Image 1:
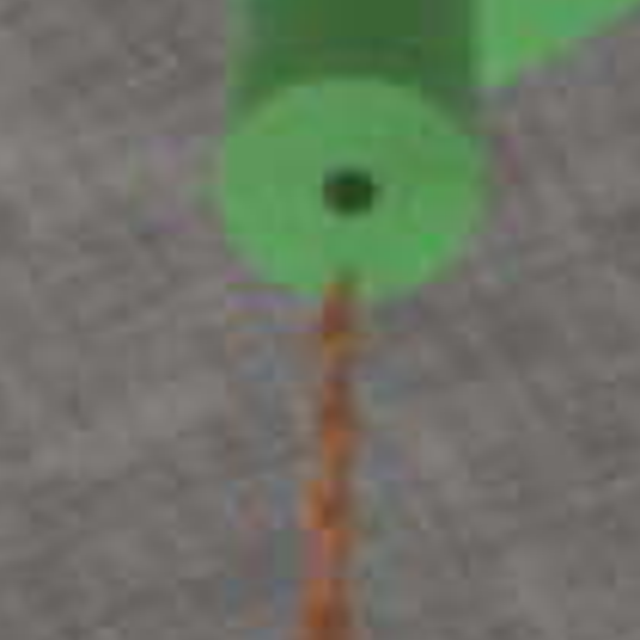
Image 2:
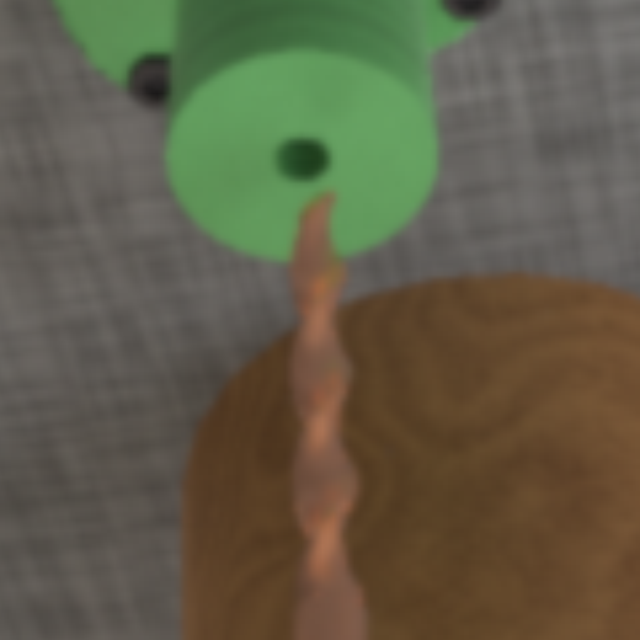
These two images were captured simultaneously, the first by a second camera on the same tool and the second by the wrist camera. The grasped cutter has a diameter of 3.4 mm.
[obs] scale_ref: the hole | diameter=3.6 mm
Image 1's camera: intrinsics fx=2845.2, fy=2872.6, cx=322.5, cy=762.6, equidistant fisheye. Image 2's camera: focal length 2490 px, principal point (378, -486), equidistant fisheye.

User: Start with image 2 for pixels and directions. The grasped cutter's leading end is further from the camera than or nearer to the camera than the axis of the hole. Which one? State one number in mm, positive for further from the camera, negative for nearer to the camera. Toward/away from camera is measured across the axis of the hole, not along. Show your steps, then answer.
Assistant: Image 2: leading end at (316, 208), hole at (302, 159)
Image 1: leading end at (344, 290), hole at (349, 192)
Let g be the gap along the axis, d the offset away from image 2's camera, and s the offset to the right in image 2
s ≈ 0.8 mm
In image 2 it looks 3.0 mm out along the axis: 0.62 g + 0.78 d = 3.0
In image 1 it looks 6.1 mm out along the axis: 0.56 g - 0.78 d + 0.28 s = 6.1
Solving: g = 7.5 mm, d = -2.1 mm
Answer: -2.1
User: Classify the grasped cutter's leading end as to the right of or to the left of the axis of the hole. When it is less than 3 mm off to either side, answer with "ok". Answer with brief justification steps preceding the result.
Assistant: Leading end at (316, 208), hole at (302, 159)
Gap along the axis ≈ 7.5 mm
Pushed straight in, it lands at (314, 132)
Its miss has a component of 12.8 px to the right
Scale that way ≈ 16.03 px/mm
Offset = 12.8 / 16.03 = 0.8 mm
Answer: ok
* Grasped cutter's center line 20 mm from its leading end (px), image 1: (335, 497)
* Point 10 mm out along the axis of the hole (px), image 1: (345, 283)
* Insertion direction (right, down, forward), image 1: [0.03, -0.71, 0.70]
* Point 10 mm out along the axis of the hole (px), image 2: (304, 263)
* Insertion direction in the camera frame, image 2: [-0.04, -0.40, 0.92]
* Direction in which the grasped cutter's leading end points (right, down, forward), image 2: [-0.04, -0.40, 0.92]
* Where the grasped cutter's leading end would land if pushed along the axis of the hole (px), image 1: (347, 221)
